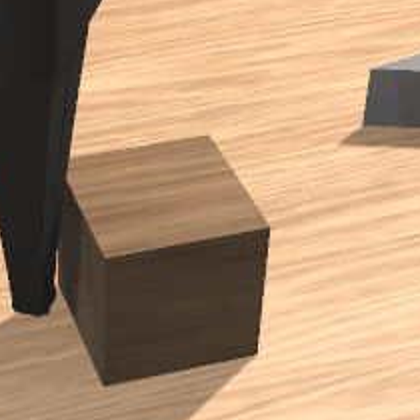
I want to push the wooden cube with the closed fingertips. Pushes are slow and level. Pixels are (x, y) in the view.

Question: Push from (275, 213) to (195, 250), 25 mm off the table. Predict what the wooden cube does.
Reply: It slides along with almost no turn.

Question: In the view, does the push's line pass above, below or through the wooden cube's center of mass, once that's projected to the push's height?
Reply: Through it

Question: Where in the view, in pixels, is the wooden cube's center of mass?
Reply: (157, 257)
